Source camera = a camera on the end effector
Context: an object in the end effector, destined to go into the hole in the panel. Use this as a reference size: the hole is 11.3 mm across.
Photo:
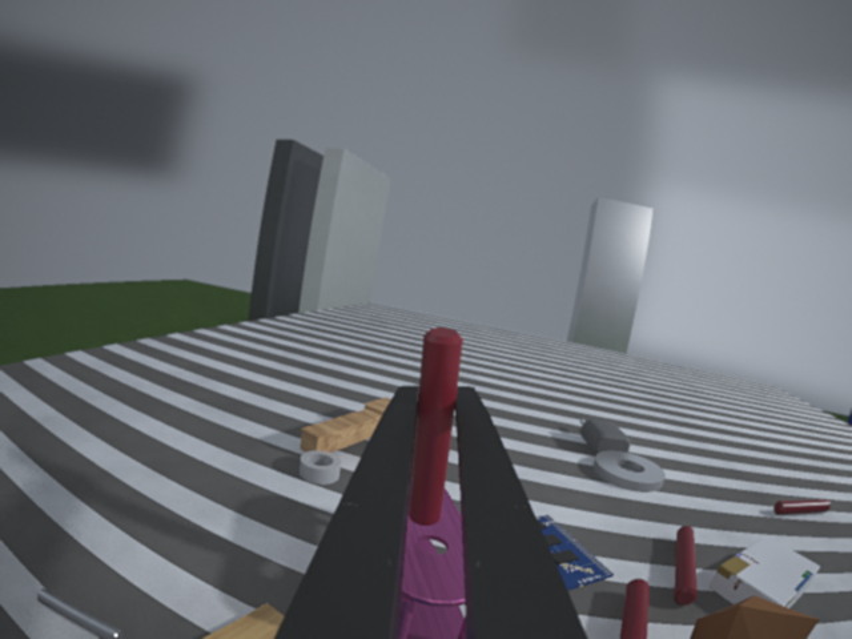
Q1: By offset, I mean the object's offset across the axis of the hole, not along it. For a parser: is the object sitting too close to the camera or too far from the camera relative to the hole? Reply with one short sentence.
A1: It is too far from the camera.

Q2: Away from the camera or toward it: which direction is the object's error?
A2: Away from the camera.

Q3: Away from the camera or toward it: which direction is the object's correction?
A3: Toward the camera.

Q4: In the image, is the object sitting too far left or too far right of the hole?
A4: Left

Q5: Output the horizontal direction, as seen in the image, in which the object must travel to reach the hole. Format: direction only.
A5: right

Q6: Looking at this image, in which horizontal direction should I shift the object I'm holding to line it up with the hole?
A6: To the right.

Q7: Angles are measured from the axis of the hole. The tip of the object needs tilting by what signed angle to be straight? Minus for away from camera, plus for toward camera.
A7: +10°

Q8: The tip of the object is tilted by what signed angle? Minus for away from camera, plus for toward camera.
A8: -10°

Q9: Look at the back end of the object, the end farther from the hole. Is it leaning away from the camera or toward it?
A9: Toward it

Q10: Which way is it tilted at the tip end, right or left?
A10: right

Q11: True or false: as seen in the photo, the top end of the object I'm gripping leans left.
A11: True
